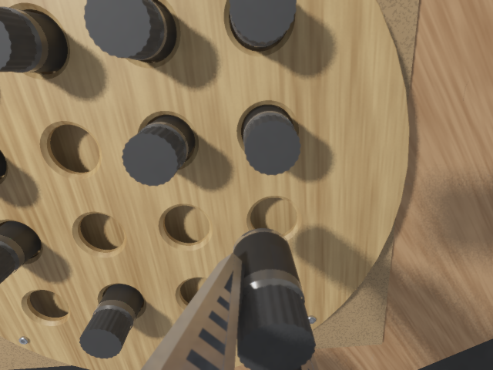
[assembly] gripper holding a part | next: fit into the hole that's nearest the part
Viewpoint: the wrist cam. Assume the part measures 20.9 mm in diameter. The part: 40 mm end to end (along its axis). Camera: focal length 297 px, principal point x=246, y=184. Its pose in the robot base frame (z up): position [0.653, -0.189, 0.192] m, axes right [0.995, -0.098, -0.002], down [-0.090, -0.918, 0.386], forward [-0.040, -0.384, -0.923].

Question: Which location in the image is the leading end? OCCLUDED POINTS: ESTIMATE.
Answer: x=260, y=248
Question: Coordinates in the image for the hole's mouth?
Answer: x=274, y=220
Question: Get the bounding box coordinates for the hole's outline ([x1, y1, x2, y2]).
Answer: [250, 199, 297, 240]
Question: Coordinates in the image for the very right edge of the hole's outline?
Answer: x=297, y=217
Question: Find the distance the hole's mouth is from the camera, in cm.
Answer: 14.7 cm
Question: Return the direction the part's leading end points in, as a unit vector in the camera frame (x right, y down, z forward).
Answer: [-0.06, -0.44, 0.89]
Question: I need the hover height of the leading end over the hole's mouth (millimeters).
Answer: 34.6
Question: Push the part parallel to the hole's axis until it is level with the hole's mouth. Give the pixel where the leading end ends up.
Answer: x=257, y=206
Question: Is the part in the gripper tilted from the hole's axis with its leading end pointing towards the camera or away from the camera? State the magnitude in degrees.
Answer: 4° towards
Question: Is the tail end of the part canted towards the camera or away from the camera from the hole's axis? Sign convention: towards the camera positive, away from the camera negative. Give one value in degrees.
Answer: -4
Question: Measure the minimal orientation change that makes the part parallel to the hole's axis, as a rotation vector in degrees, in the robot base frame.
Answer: [-4, -3, 0]
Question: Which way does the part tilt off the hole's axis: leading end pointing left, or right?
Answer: left
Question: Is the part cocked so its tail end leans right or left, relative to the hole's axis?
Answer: right
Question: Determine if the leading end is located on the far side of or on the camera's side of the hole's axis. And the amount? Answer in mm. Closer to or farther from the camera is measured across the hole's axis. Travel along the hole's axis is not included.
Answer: 8.8 mm to the camera's side
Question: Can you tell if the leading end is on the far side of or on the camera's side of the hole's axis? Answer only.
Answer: camera's side
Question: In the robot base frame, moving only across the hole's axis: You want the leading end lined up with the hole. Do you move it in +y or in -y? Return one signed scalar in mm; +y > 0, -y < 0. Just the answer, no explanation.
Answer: -8.5
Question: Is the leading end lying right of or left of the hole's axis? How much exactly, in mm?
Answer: 7.0 mm left
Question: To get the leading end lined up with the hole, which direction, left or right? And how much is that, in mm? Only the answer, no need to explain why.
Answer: 7.0 mm right
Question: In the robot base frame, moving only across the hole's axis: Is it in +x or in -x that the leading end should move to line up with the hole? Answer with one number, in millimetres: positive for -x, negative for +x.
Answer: -7.3
